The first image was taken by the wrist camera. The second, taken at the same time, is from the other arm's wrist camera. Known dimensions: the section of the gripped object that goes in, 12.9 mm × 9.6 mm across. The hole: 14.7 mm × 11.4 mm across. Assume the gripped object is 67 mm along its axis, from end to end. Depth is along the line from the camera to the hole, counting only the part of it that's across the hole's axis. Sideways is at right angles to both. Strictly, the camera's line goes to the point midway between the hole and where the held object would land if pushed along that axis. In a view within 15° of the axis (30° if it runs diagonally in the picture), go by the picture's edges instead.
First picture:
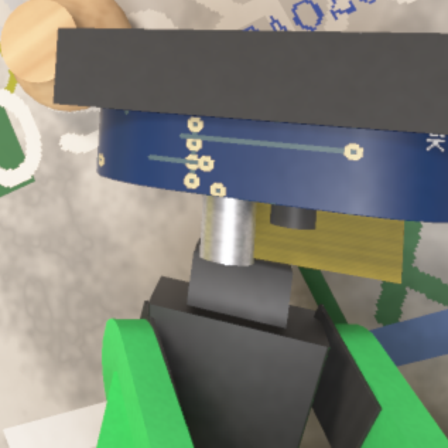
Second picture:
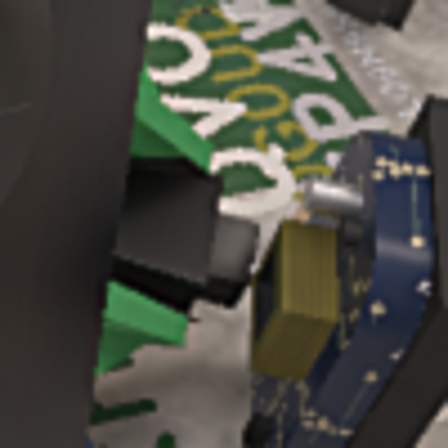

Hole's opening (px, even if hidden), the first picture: (310, 255)
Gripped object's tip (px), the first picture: (242, 251)
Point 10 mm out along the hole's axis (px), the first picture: (306, 330)
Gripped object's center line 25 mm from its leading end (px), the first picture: (220, 421)
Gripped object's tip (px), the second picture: (248, 267)
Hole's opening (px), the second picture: (265, 294)
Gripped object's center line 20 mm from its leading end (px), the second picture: (136, 237)
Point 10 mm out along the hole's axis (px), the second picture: (207, 281)
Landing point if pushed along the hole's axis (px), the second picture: (258, 269)
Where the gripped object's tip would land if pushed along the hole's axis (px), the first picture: (243, 239)

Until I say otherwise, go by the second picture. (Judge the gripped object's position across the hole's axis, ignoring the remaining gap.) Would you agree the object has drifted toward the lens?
No

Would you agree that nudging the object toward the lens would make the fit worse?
No

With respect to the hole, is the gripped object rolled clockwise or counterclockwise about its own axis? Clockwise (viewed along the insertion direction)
Clockwise

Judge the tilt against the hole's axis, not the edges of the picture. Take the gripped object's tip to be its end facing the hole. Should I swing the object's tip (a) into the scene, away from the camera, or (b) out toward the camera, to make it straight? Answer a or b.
a

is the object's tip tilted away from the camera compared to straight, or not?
no

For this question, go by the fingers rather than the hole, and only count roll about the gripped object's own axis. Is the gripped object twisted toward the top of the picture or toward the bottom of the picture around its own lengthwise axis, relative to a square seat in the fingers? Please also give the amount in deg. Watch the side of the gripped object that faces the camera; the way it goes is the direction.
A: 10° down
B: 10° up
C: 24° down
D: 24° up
D

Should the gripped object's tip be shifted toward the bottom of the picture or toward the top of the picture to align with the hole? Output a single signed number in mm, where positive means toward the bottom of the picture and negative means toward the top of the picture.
4.0

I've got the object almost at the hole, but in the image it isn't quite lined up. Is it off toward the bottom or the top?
top

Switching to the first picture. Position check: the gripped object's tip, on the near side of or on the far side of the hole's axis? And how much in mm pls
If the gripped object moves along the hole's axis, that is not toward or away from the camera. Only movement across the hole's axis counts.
Far side, 5.5 mm

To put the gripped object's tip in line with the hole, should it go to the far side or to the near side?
Near side
